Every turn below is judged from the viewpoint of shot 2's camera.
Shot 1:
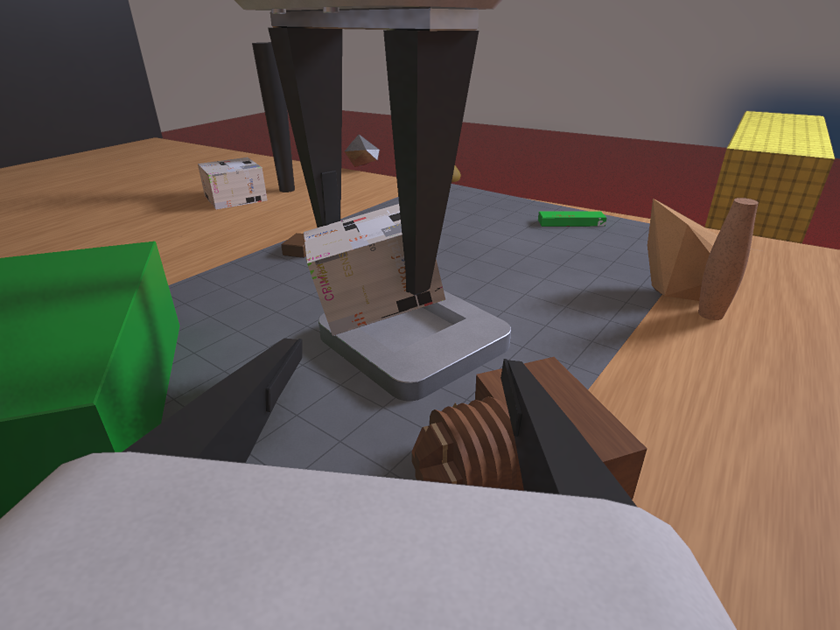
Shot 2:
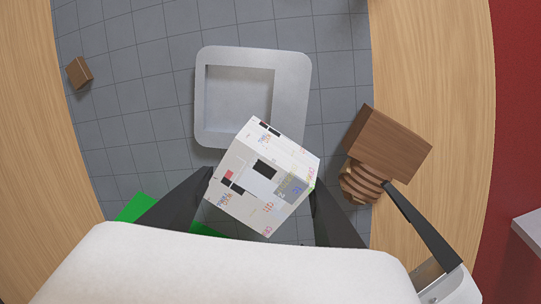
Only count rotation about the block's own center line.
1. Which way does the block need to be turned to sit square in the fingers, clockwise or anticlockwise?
Anticlockwise
